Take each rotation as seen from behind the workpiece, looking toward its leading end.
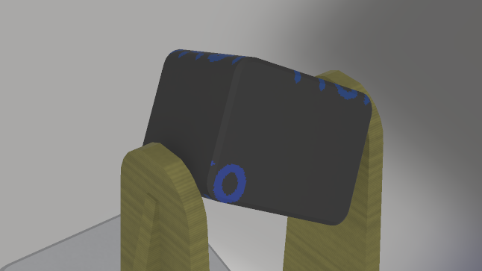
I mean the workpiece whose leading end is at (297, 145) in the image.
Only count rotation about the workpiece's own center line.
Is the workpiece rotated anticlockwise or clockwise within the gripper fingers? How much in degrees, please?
anticlockwise, 32°
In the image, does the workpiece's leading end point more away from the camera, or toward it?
toward
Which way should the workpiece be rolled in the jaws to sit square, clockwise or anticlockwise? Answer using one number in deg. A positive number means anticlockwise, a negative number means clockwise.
-32
